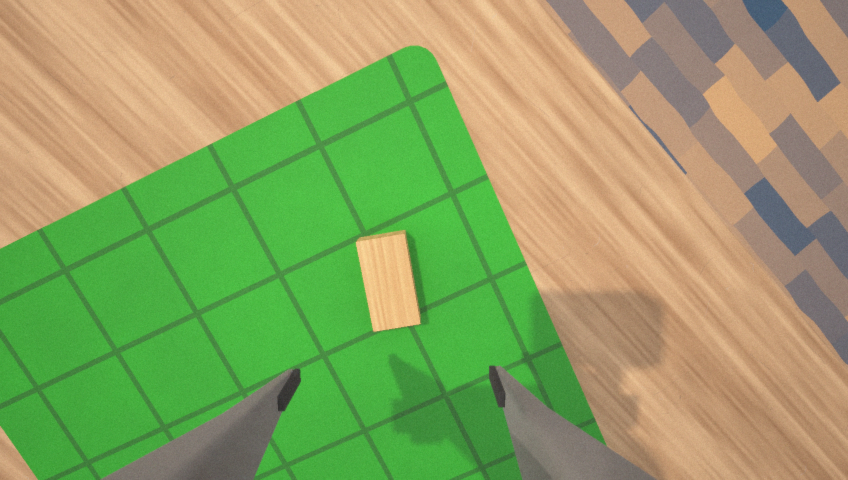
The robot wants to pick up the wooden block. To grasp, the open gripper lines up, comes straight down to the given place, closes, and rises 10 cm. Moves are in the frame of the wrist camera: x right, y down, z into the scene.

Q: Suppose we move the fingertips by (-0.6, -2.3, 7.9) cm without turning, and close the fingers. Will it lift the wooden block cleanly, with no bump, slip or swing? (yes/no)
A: yes

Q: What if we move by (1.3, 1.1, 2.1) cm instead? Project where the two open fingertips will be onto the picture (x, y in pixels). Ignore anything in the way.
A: (344, 384) and (511, 381)

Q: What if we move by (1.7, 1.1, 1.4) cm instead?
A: (353, 392) and (526, 389)
